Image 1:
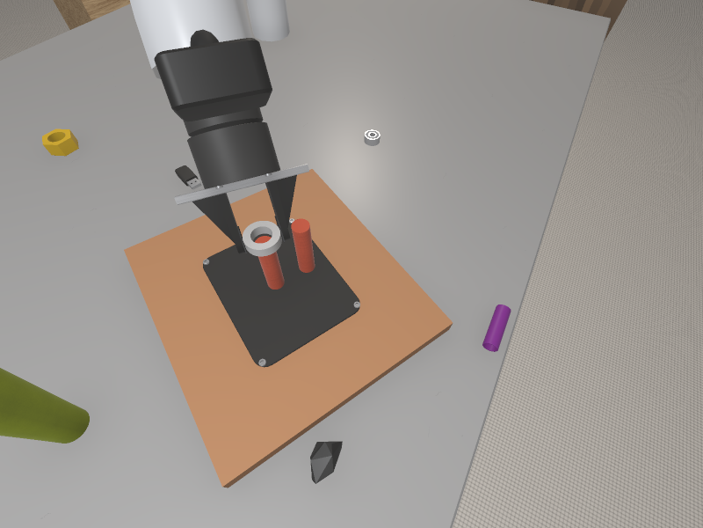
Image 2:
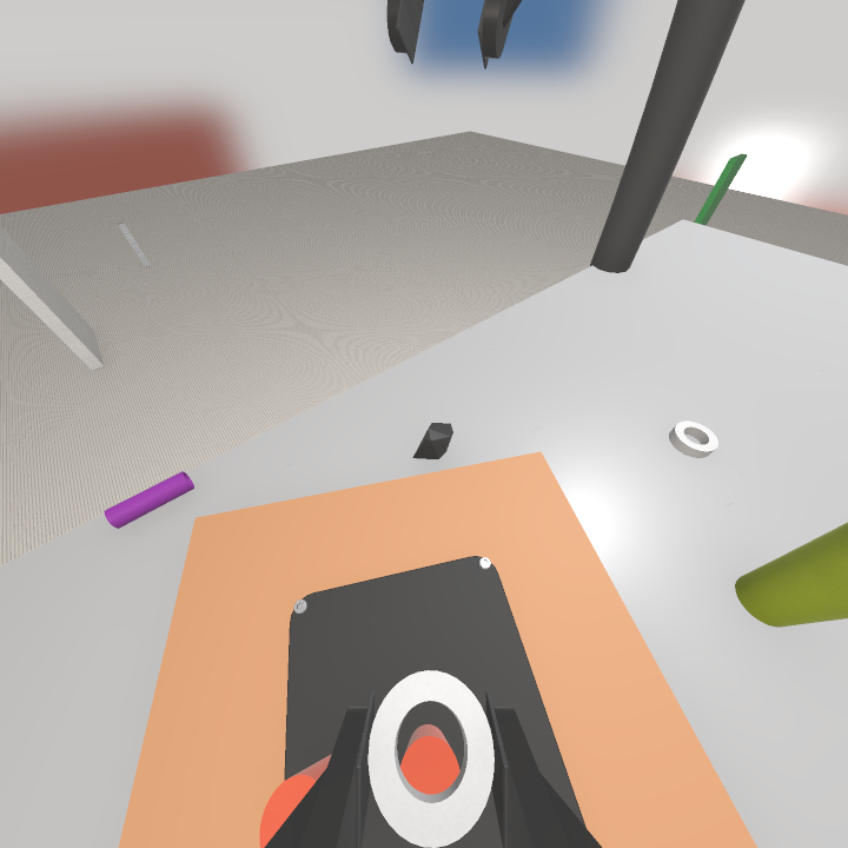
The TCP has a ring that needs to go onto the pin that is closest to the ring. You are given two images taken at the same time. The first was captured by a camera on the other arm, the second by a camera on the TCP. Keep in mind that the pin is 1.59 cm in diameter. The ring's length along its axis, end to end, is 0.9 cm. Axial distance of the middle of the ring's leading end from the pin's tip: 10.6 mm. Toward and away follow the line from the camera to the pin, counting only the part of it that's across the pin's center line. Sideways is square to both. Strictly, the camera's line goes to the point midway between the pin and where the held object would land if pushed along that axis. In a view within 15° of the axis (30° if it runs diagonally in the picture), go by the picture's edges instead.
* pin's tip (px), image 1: (264, 243)
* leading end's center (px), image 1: (263, 241)
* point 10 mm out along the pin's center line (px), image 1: (261, 235)
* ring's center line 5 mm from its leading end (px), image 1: (262, 237)
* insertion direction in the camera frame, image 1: [-0.02, 0.56, 0.83]
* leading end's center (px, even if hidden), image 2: (430, 744)
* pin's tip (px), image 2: (429, 778)
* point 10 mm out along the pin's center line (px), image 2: (430, 785)
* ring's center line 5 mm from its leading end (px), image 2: (430, 746)
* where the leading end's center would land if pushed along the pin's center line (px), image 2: (430, 740)
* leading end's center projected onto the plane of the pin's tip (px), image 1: (266, 249)
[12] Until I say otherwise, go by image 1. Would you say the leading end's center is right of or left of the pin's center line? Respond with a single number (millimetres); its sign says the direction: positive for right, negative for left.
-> 0.0
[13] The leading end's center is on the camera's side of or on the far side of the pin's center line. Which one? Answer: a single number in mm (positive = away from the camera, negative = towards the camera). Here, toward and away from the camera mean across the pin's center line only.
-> -7.0
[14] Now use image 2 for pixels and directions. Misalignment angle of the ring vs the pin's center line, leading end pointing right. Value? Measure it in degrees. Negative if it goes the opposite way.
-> 0
